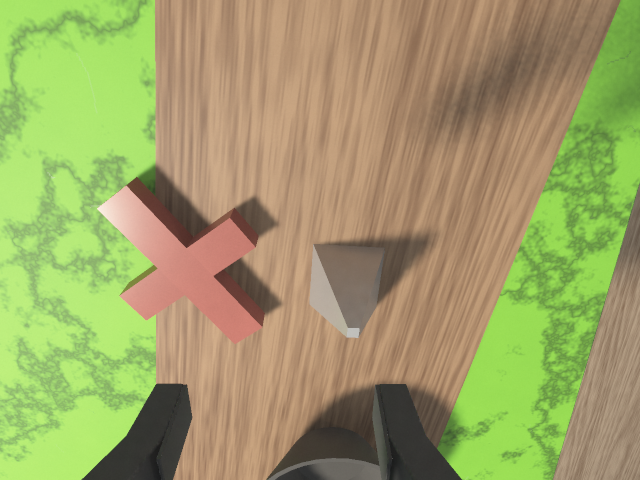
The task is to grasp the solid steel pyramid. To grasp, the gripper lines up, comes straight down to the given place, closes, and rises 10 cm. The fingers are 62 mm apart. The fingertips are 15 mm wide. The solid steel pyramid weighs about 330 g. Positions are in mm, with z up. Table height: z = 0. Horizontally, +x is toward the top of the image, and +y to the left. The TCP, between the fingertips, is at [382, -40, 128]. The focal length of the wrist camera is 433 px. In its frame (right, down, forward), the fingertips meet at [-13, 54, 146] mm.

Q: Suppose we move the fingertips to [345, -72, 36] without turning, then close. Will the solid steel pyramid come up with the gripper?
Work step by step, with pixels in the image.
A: Open fingertips: [297, 322] and [406, 322]
Their height above the table: 36 mm
Way in: clear.
The fingers overlap it by 20 mm from their tips.
Width at the pads: 19 mm
Once gripped, the pads press on it about 20° from head-on.
Weight: about 330 g
Center of mass: [347, 290], 5 mm horizontally from the middle of where it's gripped
The pads can hold that.
Answer: Yes.
